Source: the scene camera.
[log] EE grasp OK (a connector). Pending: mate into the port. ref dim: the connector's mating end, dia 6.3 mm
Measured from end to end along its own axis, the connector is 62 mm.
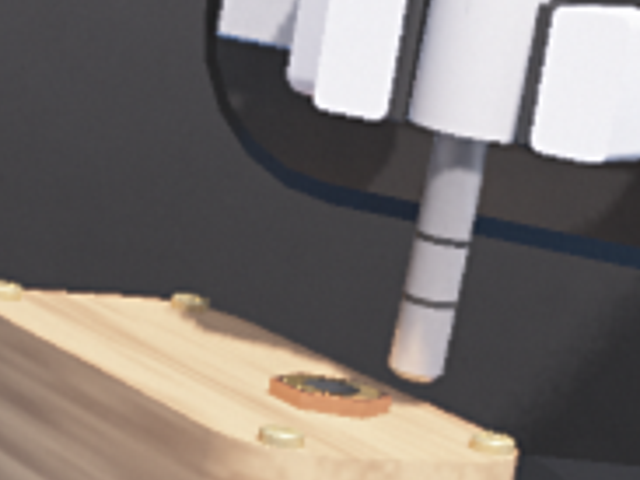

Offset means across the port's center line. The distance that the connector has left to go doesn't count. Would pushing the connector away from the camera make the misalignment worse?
Yes
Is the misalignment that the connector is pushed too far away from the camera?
Yes
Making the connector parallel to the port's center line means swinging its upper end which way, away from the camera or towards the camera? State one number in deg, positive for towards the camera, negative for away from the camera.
-3
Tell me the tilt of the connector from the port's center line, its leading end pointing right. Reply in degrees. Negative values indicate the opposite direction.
-2
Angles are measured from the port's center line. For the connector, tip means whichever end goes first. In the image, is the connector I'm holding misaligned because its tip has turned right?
No
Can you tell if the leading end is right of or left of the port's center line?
right
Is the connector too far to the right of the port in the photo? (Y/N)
Y
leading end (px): (414, 375)
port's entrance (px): (331, 386)
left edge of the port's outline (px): (302, 381)
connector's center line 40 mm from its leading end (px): (481, 41)
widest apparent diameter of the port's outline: 59 px
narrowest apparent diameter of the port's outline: 11 px
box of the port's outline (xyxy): [302, 379, 360, 394]
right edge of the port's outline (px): (360, 391)
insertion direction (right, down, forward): [-0.16, 0.96, 0.23]
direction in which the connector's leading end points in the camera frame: [-0.19, 0.94, 0.28]
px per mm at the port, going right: 8.5
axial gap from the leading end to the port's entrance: 1.9 mm
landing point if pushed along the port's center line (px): (411, 391)
